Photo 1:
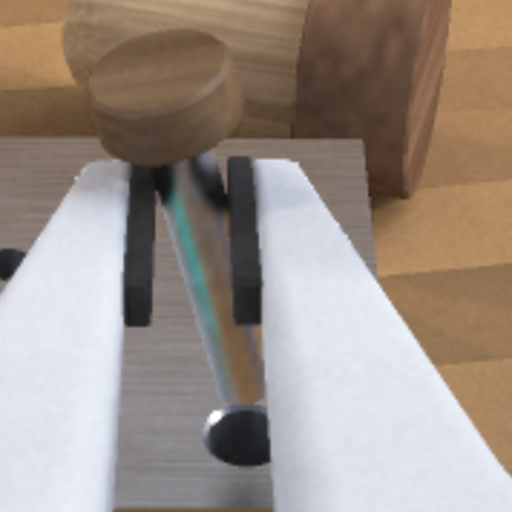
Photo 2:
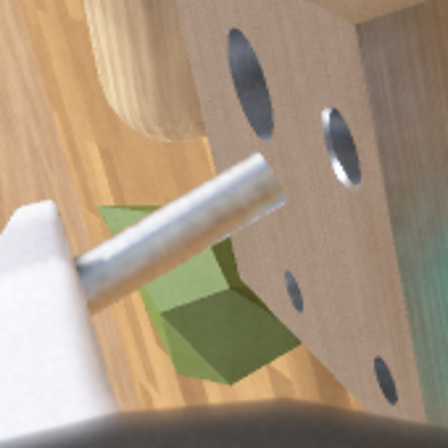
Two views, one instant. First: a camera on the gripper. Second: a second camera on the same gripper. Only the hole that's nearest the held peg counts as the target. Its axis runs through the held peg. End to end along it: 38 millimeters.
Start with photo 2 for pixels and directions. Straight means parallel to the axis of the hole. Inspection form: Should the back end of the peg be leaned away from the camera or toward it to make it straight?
The back end should be leaned 4.5° toward the camera.

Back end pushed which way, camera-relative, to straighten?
Toward the camera.

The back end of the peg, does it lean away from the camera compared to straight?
Yes

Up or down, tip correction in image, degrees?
Down 11.7°

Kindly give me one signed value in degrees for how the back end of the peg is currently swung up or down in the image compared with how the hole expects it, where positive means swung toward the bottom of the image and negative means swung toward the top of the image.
+11.7°

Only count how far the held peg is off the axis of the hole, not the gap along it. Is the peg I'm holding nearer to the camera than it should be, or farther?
It's nearer than it should be.

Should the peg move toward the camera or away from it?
away

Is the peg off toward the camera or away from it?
toward
